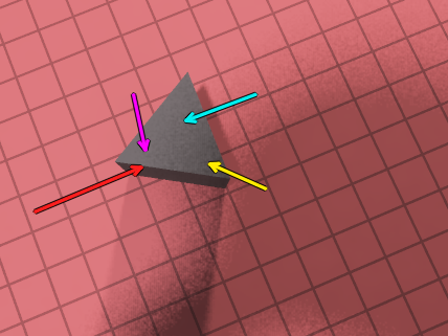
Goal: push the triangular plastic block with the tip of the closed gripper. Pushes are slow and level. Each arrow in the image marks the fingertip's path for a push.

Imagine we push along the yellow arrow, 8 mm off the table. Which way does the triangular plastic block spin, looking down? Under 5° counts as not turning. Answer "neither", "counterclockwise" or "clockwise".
clockwise
